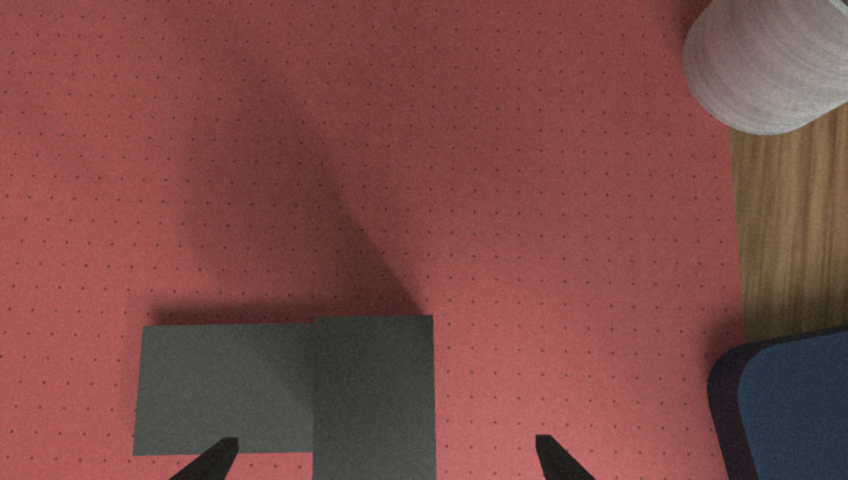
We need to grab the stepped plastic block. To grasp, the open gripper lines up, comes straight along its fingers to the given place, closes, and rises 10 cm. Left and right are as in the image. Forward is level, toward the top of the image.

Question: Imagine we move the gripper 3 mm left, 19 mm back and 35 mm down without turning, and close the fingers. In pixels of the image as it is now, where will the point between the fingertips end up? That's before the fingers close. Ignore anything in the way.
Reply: (385, 479)

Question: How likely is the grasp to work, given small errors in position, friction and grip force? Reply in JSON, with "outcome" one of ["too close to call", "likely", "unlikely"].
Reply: {"outcome": "unlikely"}

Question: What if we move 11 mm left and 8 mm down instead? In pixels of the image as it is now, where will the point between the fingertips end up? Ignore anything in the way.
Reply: (353, 437)

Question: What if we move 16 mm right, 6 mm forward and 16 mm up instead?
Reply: (444, 428)

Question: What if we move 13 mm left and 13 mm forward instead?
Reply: (345, 394)

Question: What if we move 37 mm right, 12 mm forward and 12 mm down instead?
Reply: (504, 395)
